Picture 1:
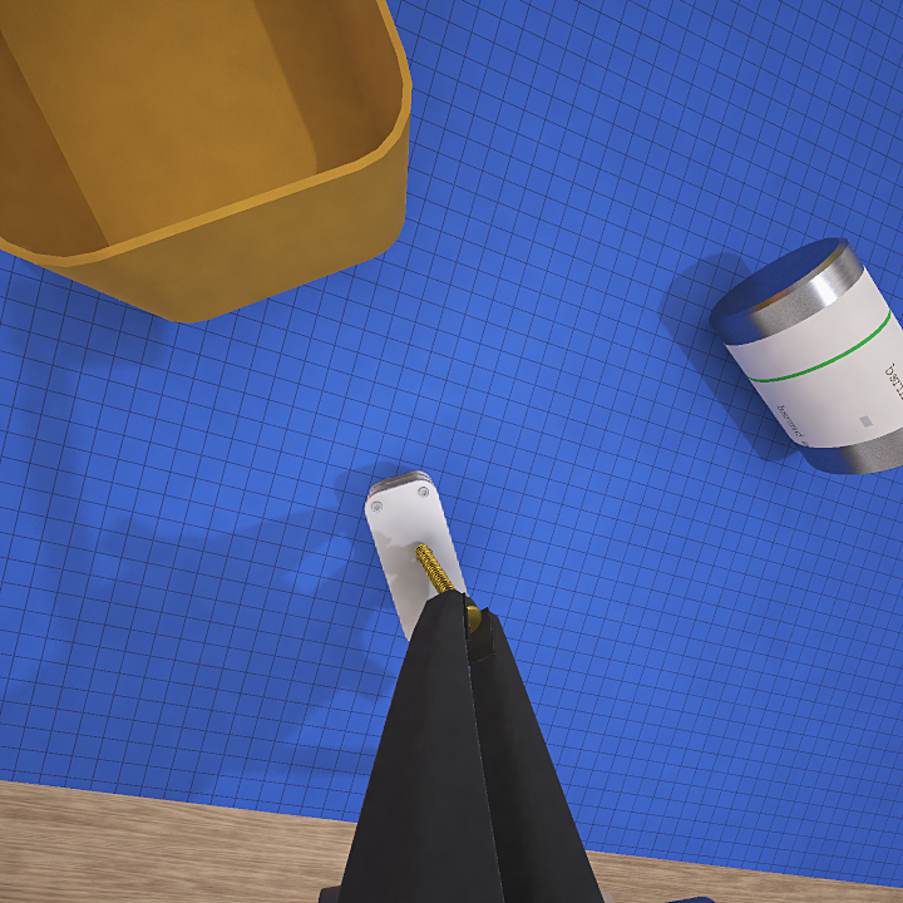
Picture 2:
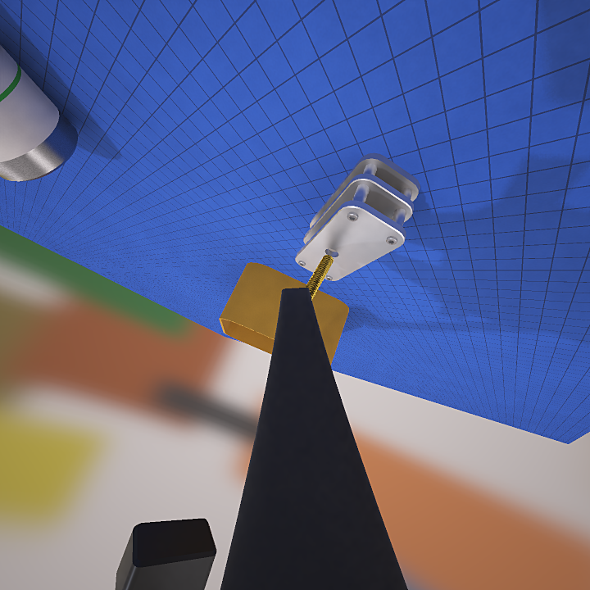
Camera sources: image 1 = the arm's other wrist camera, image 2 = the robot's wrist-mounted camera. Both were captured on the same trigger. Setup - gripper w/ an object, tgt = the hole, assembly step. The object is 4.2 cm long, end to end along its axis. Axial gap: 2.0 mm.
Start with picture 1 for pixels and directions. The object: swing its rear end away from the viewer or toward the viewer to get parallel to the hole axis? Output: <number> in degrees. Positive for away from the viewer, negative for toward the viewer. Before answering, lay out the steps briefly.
Tip at (421, 550)
20 mm back along its center line: (439, 579)
If it were straight, that would be at (425, 569)
The difference has a component of 15.4 px away from the viewer
At about 2.68 px/mm, that's 15.4 / 2.68 = 5.7 mm
Its rear end leans asin(5.7 / 20) = 17° that way, so its tip points toward the viewer
Answer: -17

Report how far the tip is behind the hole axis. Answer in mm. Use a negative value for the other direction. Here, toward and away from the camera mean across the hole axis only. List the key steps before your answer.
Picture 1: tip at (421, 550), hole at (424, 556)
Picture 2: tip at (328, 259), hole at (331, 253)
Let g be the gap along the axis, d the offset away from picture 1's camera, and s the offset to the right in picture 1
s ≈ -0.8 mm
In picture 1 it looks -2.6 mm out along the axis: 0.35 g + 0.94 d + 0.01 s = -2.6
In picture 2 it looks 3.5 mm out along the axis: 0.86 g - 0.47 d - 0.19 s = 3.5
Solving: g = 2.0 mm, d = -3.5 mm
Answer: -3.5

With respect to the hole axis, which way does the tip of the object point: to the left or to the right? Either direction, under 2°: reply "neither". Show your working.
Tip at (421, 550)
20 mm back along its center line: (439, 579)
If it were straight, that would be at (425, 569)
The difference has a component of 12.5 px to the right
At about 2.81 px/mm, that's 12.5 / 2.81 = 4.4 mm
Its rear end leans asin(4.4 / 20) = 13° that way, so its tip points to the left
Answer: left

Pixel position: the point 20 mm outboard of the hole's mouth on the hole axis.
(428, 575)

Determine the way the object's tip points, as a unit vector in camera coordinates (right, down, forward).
[-0.40, -0.33, 0.86]

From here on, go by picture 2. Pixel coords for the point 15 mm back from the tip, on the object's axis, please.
(318, 276)

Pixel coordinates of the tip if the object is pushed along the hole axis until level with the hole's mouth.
(329, 255)

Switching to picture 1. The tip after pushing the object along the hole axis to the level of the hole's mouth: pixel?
(421, 548)

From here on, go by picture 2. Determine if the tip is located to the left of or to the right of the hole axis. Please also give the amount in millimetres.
0.6 mm left
